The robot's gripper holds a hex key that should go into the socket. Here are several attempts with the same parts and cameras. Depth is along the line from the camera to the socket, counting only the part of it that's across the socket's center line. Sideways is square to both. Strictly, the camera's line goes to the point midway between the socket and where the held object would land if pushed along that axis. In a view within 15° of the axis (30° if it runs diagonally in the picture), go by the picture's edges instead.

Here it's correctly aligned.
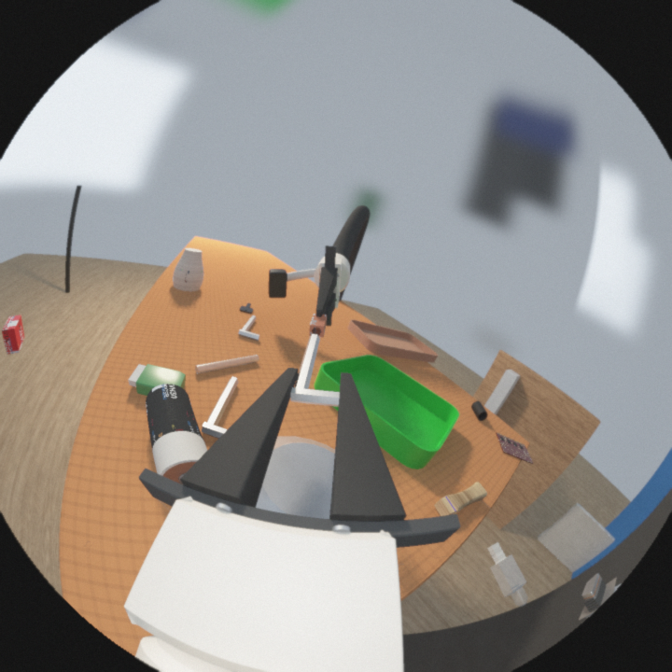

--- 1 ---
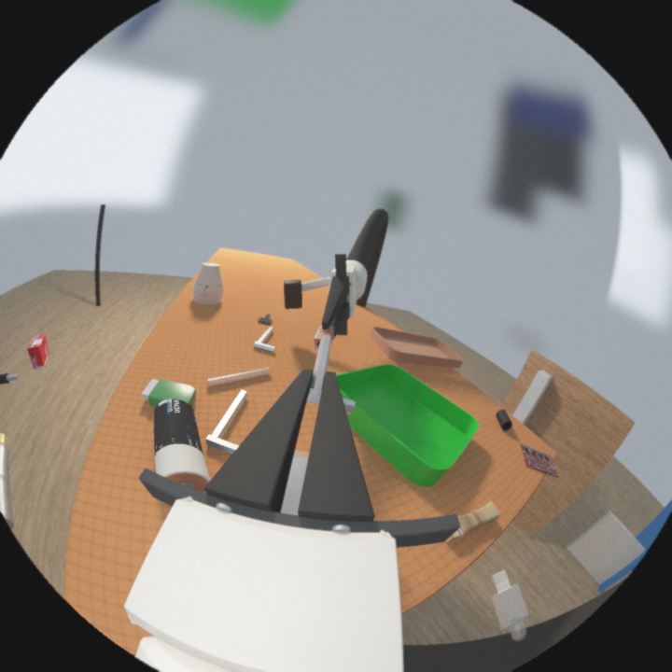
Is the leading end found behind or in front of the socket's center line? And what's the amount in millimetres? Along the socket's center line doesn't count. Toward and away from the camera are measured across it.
8.4 mm in front
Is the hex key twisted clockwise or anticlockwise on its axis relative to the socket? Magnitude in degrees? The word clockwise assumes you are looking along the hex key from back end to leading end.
22° clockwise

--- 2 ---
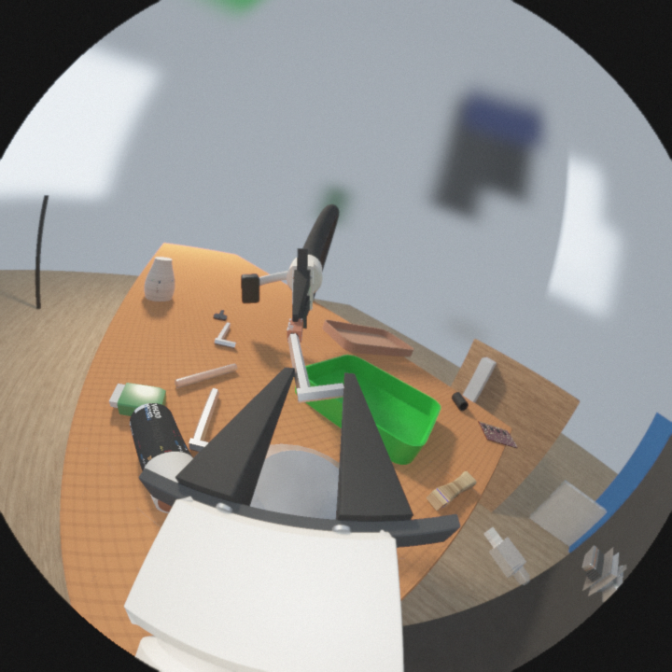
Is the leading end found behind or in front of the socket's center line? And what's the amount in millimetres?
3.5 mm in front
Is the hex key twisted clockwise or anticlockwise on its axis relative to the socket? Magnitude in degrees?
0°

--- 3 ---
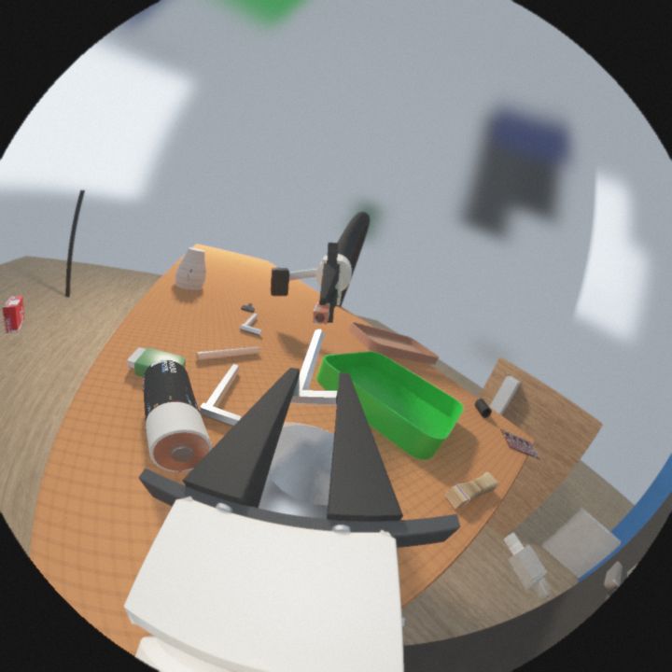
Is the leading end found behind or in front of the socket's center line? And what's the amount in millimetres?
6.0 mm behind
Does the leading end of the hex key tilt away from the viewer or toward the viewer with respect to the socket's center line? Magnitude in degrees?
9° toward
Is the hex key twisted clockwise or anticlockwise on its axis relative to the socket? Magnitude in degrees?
11° anticlockwise

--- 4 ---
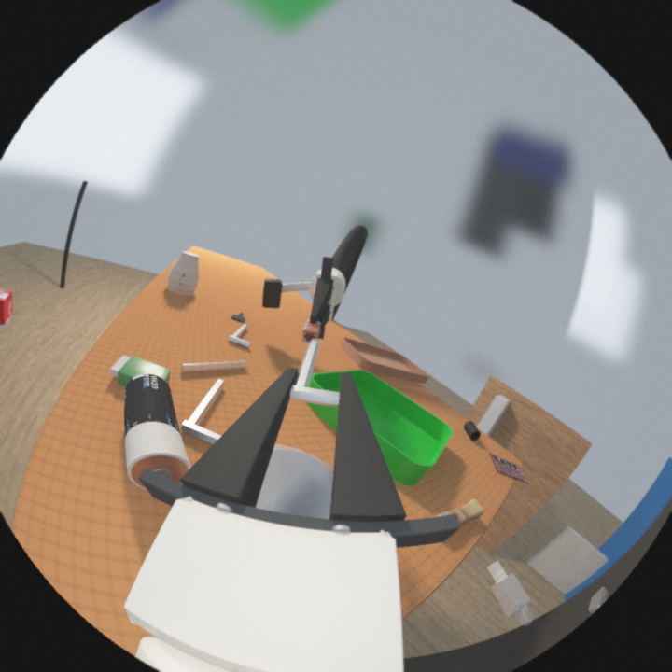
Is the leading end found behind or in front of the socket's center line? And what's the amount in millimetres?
1.7 mm behind
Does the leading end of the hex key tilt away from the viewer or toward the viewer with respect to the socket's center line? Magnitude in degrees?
1° toward
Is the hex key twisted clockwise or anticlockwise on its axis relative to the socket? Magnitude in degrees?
1° clockwise

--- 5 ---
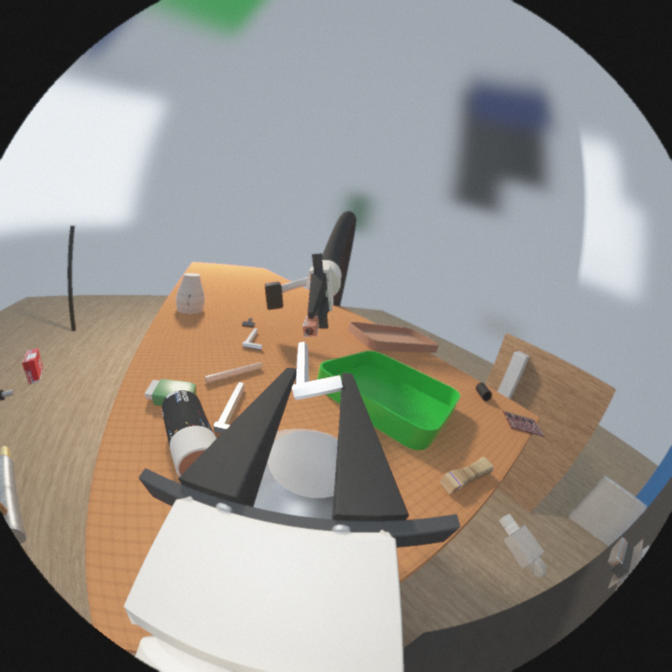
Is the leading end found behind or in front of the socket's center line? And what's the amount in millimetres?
0.2 mm in front
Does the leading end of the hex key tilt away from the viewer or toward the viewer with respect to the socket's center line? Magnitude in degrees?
10° away

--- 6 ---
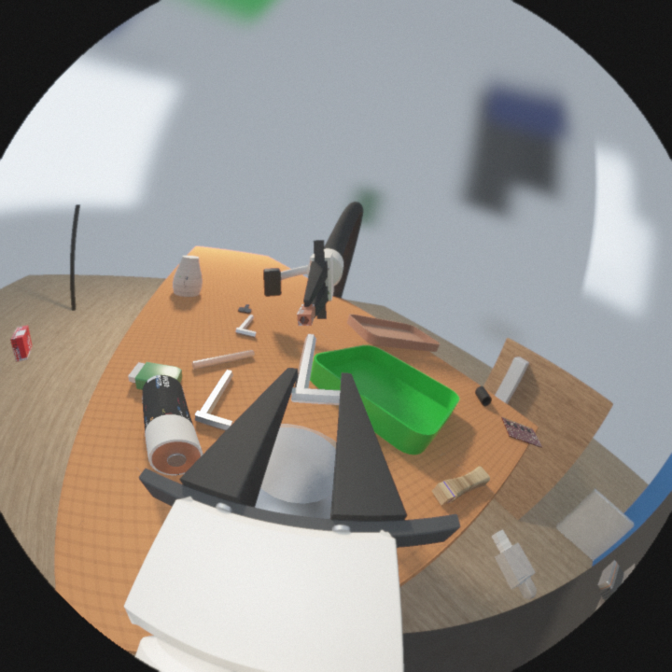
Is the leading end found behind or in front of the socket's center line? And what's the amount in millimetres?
3.3 mm behind
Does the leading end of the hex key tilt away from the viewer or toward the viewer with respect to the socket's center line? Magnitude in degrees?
1° away
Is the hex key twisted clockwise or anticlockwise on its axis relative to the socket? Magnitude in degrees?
4° clockwise

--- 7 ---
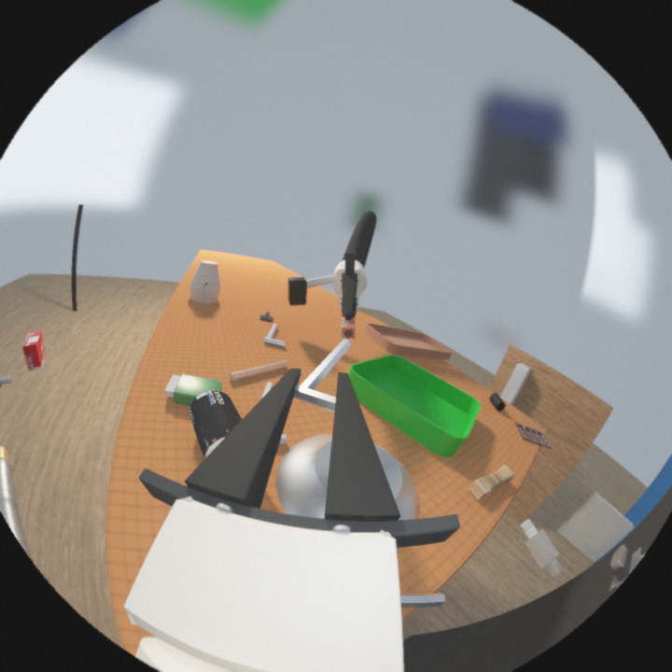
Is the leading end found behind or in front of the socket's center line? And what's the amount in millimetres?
5.2 mm in front
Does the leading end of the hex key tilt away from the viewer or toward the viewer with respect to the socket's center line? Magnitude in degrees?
1° away
